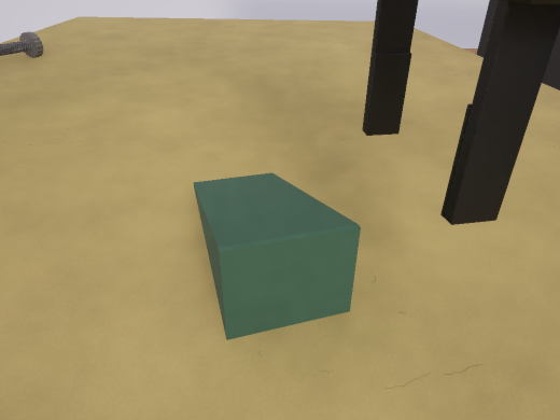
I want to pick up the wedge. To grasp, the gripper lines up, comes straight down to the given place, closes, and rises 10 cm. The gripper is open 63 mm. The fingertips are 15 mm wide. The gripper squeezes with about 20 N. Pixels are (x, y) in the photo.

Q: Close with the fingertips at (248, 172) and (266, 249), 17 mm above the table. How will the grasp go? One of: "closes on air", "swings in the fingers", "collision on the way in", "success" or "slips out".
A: collision on the way in
